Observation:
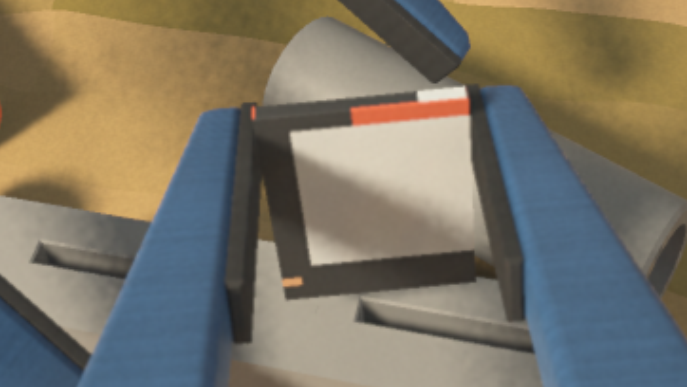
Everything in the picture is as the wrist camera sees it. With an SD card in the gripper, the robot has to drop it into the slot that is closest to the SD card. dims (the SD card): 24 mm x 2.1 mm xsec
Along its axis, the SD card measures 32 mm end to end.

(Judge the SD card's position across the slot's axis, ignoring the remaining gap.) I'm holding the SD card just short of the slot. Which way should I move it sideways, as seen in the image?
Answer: Right.

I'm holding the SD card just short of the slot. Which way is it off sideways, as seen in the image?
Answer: Left.

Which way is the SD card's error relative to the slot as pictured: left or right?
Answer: Left

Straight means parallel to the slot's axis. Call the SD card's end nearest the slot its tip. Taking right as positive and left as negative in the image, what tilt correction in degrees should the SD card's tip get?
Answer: -1.6°

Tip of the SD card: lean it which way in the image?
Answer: Left

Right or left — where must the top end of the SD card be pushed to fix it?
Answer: It must be pushed to the right.

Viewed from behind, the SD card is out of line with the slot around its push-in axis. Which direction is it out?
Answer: Counterclockwise

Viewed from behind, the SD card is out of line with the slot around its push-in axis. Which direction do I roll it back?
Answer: Clockwise

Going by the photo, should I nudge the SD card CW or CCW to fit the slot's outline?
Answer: Nudge it 16.2° CW.

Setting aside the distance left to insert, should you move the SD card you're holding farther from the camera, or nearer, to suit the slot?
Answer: Nearer

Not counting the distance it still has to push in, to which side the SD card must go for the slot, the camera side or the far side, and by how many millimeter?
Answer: To the camera side, 1 mm.

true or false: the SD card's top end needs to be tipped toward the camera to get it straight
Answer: true

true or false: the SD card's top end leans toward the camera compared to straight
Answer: false

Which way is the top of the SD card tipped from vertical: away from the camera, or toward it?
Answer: away
